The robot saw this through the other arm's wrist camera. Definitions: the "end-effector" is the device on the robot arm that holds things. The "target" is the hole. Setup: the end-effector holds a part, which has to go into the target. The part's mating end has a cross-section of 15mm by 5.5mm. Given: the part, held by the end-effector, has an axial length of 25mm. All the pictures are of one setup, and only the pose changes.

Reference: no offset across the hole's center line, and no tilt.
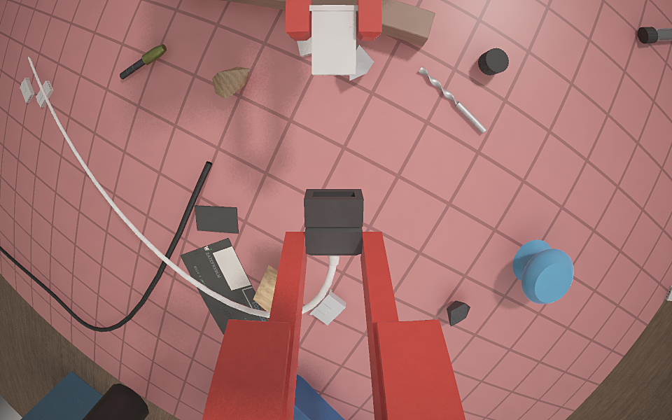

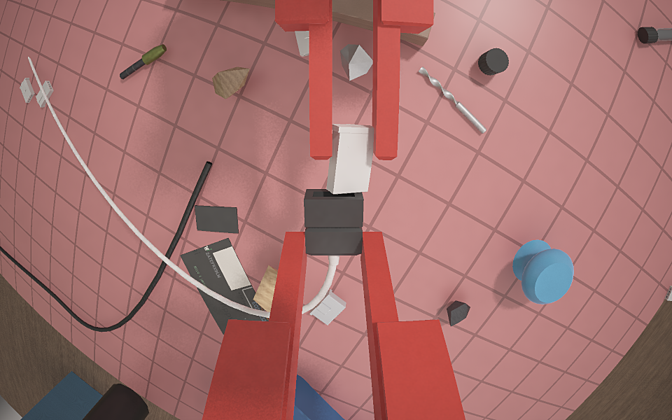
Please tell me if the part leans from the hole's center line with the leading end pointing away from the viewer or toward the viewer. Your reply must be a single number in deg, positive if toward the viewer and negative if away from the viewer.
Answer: -1.4
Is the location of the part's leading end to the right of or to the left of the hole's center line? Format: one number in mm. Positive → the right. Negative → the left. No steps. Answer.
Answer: 5
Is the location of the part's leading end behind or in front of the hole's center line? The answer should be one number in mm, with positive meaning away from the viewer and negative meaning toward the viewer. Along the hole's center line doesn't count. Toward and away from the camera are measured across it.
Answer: 1
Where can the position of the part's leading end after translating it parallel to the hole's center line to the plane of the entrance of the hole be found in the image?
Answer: [347, 193]

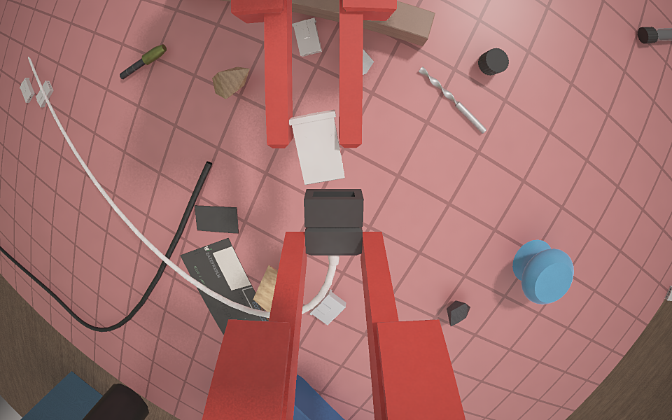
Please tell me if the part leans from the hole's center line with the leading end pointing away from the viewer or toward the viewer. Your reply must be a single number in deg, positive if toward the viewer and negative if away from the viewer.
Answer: -2.3
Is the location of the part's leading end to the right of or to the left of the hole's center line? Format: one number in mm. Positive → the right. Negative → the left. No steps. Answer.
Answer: -3
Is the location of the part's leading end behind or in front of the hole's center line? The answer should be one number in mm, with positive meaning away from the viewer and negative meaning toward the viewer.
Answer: 1
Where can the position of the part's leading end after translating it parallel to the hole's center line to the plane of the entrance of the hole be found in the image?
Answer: [325, 193]

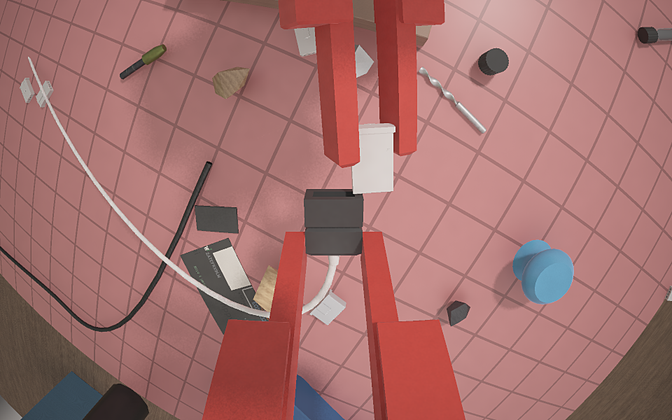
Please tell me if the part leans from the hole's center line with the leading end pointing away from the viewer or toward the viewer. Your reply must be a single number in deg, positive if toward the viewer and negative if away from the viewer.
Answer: -6.7
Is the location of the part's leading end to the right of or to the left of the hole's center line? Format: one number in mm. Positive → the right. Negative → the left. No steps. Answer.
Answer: 15
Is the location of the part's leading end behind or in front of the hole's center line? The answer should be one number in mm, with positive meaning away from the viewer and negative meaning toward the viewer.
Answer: 1
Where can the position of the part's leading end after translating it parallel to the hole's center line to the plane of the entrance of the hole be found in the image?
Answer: [372, 193]

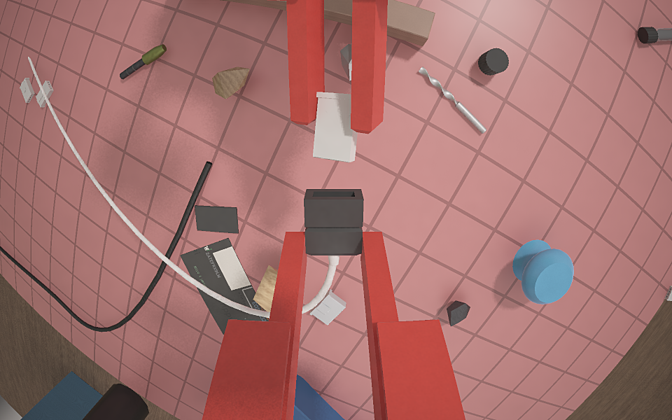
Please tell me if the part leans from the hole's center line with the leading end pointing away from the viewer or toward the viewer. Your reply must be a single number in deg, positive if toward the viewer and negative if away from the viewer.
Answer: 5.2
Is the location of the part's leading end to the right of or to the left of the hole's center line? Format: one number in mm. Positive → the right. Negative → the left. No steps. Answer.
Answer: 0
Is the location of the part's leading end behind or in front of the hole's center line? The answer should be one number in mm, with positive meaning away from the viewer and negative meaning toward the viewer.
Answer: 4
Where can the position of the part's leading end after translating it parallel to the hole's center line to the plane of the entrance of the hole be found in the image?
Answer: [333, 190]

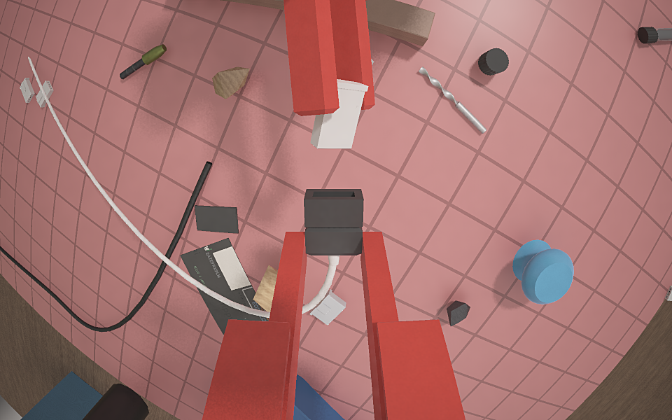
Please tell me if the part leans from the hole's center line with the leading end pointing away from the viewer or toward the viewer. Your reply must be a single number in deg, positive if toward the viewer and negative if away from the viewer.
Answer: -8.2
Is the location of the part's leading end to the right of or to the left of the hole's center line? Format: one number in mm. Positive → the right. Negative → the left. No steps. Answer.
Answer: -1
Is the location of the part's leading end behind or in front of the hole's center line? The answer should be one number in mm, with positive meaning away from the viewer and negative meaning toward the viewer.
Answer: 4
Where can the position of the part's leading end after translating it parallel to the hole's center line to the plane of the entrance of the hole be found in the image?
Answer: [331, 190]

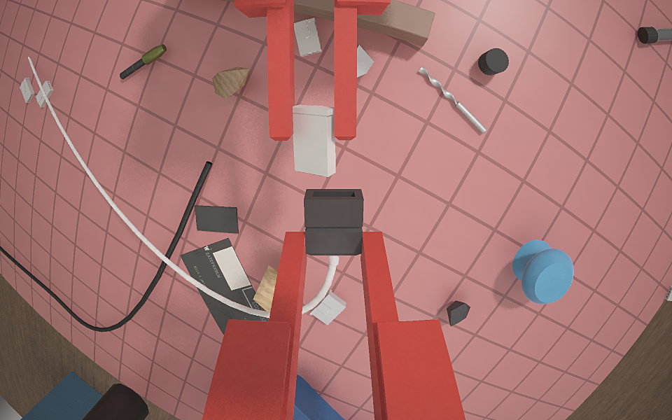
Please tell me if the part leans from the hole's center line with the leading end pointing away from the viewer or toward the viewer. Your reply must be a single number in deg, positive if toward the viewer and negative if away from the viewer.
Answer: -5.4
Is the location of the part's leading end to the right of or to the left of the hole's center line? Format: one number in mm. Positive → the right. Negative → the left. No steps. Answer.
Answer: -7
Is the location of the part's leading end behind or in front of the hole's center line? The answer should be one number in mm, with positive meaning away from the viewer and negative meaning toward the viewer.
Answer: 3
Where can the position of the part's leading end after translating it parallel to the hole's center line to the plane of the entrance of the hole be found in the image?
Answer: [315, 191]

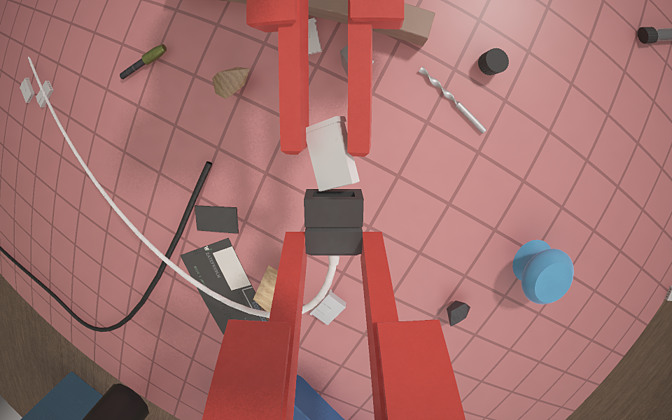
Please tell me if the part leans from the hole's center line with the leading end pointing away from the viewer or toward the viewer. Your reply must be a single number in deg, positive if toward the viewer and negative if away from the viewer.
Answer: 16.0
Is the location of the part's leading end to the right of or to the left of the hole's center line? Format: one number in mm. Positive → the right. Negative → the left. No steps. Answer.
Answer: 2
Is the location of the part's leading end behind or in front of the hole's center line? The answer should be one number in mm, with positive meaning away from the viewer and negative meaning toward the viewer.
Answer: 0
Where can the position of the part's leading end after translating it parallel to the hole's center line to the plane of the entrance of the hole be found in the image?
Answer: [339, 194]
